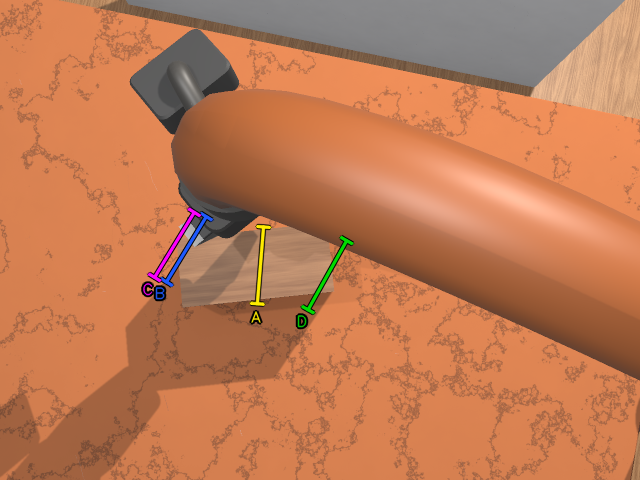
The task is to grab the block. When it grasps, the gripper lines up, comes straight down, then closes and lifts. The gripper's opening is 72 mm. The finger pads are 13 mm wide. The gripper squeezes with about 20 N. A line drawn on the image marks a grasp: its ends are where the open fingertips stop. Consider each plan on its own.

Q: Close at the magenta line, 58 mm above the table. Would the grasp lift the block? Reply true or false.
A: false

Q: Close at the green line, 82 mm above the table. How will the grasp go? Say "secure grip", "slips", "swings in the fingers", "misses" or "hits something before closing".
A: slips

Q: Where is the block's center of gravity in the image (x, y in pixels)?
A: [259, 266]

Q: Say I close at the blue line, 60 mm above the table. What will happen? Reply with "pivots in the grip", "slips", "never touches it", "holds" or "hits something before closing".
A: slips
